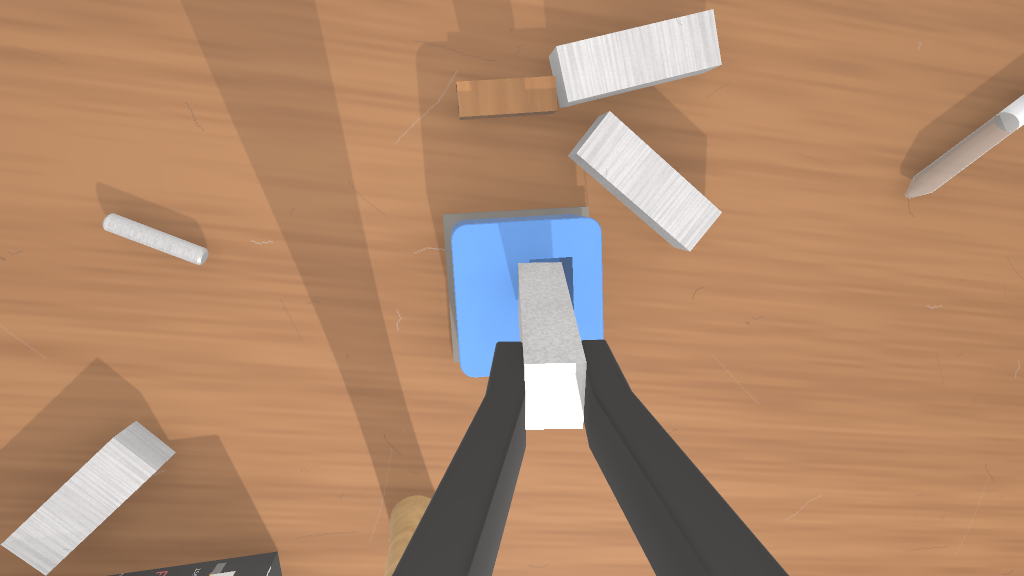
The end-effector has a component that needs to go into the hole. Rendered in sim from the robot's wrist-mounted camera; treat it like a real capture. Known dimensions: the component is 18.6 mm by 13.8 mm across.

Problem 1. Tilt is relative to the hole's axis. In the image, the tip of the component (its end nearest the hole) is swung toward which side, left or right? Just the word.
right
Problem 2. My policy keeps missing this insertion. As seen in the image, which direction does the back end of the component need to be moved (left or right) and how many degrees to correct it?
Right, 6 degrees
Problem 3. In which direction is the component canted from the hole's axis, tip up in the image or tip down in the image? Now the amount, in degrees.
Up, 15°
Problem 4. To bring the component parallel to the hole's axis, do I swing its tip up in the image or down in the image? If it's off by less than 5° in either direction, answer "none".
Down
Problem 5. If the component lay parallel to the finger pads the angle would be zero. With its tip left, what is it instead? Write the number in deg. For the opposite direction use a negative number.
0
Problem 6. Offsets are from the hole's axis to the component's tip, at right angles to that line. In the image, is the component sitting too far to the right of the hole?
No
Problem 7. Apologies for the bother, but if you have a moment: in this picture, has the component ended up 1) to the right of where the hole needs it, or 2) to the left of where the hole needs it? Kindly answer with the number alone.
2
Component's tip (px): (539, 288)
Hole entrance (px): (552, 286)
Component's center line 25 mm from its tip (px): (544, 327)
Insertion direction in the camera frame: [-0.12, -0.18, 0.98]
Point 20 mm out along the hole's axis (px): (564, 298)
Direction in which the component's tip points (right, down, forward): [-0.01, -0.44, 0.90]
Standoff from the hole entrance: 5.3 mm
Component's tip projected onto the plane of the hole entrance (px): (536, 285)
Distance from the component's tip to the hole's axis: 5.2 mm
